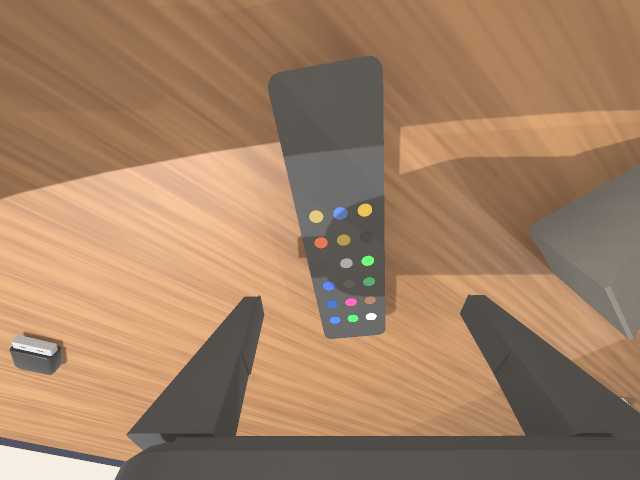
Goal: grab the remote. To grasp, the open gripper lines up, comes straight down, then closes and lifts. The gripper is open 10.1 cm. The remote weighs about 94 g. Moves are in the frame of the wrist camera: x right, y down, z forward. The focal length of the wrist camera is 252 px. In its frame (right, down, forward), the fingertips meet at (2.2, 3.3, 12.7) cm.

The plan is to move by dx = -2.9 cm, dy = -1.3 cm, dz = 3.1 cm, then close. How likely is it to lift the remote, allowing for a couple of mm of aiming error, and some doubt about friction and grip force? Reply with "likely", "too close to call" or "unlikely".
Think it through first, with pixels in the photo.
Open fingertips: (228, 272) and (389, 271)
Their height above the table: 0.8 cm
Way in: clear.
The fingers overlap it by 1.0 cm from their tips.
Width at the pads: 4.2 cm
Once gripped, the pads press on it head-on.
Weight: about 94 g
Center of mass: (343, 237), 2.7 cm horizontally from the middle of where it's gripped
The pads can hold that.
Answer: likely

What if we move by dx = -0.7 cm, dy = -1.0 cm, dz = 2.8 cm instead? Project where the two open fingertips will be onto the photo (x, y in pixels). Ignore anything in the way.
(261, 277) and (425, 276)

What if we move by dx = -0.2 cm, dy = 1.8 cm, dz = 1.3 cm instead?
(263, 331) and (446, 330)

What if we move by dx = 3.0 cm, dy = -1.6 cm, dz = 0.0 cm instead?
(322, 273) and (523, 272)

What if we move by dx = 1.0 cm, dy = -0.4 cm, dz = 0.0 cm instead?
(282, 298) and (483, 297)

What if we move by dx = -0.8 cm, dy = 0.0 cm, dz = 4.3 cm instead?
(264, 288) and (415, 287)

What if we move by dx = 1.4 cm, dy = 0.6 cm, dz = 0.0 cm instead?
(290, 317) and (491, 316)
